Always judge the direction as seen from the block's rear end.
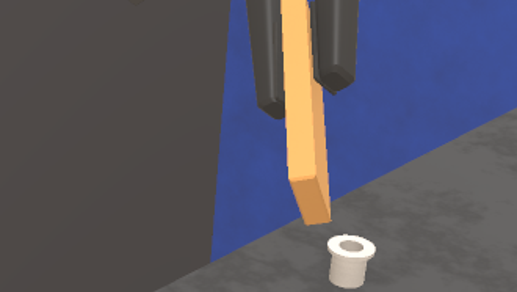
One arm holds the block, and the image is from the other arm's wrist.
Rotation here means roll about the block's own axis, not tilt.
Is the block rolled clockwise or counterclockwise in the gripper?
Counterclockwise
